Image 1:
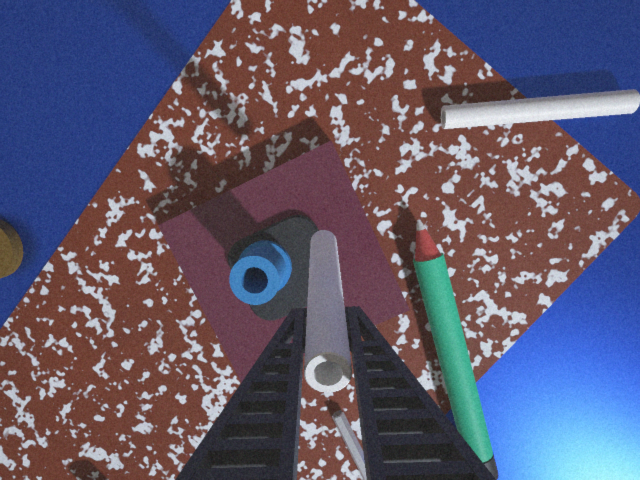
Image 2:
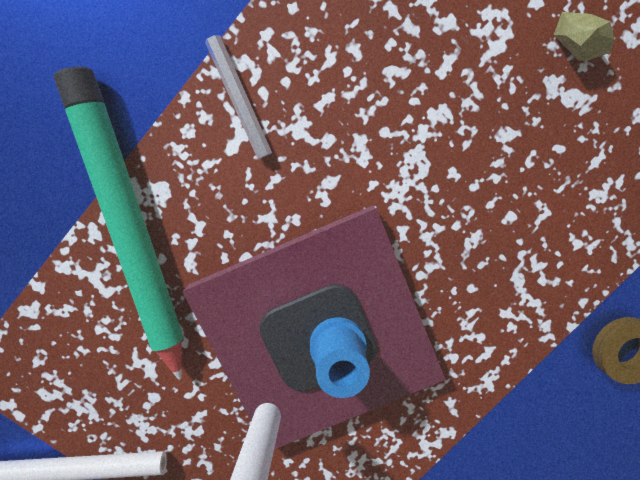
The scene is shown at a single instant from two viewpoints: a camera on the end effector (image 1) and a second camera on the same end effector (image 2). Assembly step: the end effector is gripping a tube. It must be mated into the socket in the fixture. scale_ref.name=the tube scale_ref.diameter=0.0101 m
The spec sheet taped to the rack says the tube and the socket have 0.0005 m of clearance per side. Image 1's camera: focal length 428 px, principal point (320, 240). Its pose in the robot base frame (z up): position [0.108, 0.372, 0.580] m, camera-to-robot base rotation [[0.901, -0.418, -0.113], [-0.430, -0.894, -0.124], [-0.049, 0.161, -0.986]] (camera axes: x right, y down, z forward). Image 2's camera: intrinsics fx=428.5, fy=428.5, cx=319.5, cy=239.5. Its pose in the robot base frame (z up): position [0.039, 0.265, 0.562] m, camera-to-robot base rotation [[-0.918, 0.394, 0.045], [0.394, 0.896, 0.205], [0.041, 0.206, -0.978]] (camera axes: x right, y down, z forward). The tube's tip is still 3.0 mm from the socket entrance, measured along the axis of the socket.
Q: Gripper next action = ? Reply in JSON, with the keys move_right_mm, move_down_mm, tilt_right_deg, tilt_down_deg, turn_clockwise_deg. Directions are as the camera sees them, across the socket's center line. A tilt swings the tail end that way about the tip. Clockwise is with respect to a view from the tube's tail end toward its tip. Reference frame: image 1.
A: {"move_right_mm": -28.0, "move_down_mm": 16.4, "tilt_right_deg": -3, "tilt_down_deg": -10, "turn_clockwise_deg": 0}
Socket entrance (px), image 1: (254, 280)
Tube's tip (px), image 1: (323, 242)
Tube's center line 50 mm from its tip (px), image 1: (325, 303)
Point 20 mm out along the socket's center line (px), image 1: (243, 294)
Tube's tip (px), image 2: (267, 416)
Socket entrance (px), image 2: (343, 373)
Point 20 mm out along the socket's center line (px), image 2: (348, 404)
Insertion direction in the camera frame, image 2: [-0.04, -0.21, 0.98]
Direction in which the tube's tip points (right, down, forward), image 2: [0.00, -0.03, 1.00]
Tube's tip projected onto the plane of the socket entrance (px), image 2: (268, 411)
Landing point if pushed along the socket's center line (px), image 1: (323, 241)
